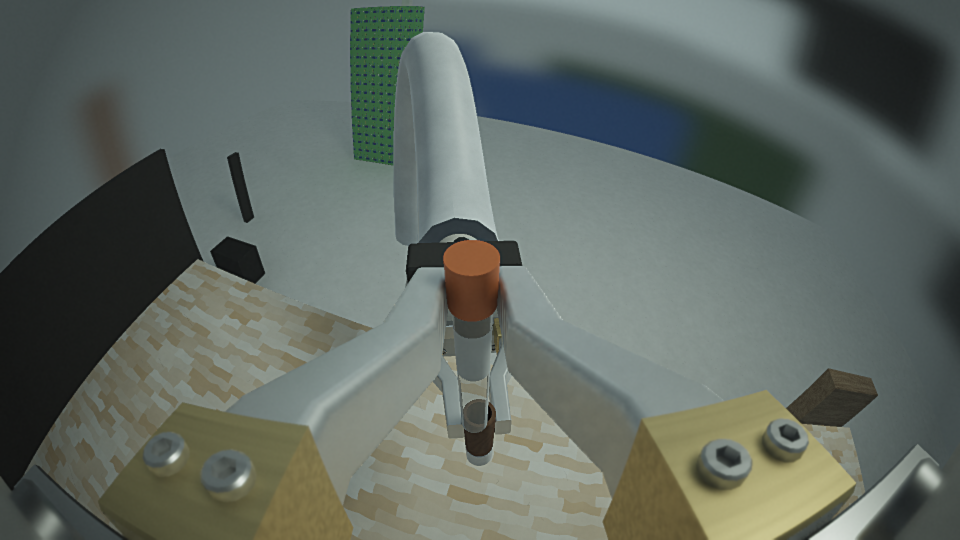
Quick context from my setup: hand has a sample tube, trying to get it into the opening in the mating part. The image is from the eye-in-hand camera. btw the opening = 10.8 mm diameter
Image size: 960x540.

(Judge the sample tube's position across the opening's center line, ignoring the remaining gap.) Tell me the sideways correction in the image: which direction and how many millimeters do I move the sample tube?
Right, 2 mm
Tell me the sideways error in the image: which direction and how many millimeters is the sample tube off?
Left, 2 mm
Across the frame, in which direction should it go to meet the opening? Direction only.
right
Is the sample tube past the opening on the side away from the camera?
No
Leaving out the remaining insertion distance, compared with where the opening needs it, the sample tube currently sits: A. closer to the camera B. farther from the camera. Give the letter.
A
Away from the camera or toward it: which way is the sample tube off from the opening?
toward
